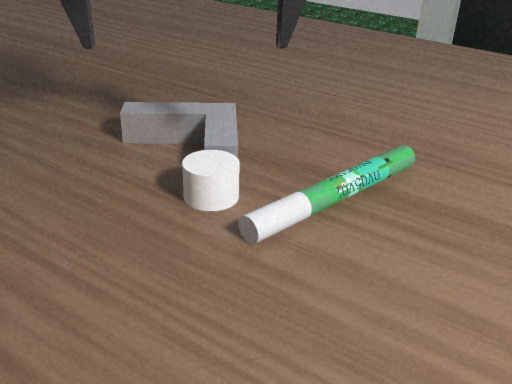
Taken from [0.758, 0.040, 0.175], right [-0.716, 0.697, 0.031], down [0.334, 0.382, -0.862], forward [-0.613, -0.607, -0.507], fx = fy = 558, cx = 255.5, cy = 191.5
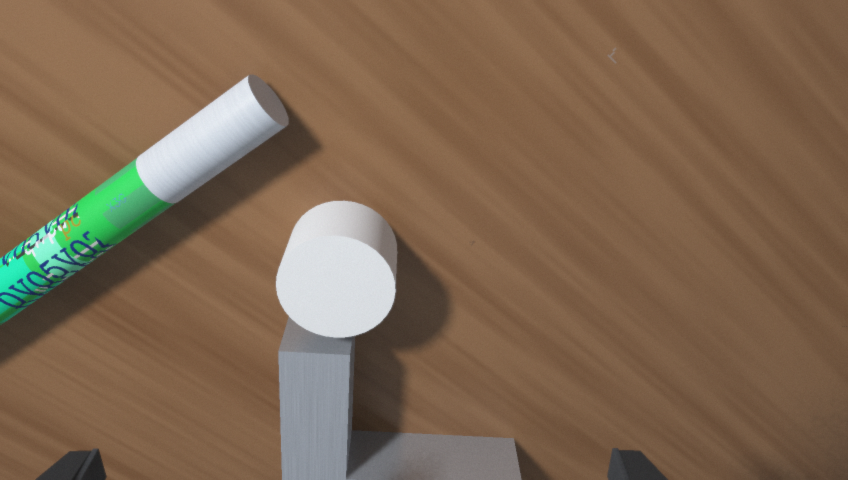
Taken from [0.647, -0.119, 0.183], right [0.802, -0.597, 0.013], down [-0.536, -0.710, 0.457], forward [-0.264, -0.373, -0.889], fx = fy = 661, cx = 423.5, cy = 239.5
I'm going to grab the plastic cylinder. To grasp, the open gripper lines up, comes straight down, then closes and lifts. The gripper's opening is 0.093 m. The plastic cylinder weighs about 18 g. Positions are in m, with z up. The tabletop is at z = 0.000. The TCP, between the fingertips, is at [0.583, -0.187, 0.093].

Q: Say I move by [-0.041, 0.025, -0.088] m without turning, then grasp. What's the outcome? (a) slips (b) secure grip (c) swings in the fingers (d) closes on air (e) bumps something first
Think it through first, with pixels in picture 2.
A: Open fingertips: [68, 254] and [374, 256]
Their height above the table: 0.005 m
Way in: a finger hits the plastic cylinder at [375, 296].
Answer: e

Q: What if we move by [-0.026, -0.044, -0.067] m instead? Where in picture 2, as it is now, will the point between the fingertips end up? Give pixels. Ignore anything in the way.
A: [400, 419]

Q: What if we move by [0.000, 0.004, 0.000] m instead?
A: [343, 448]

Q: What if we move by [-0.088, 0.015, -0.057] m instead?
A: [103, 416]

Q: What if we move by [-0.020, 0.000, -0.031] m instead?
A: [300, 402]

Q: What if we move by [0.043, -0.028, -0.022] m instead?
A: [608, 371]

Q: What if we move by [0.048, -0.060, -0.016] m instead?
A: [703, 468]
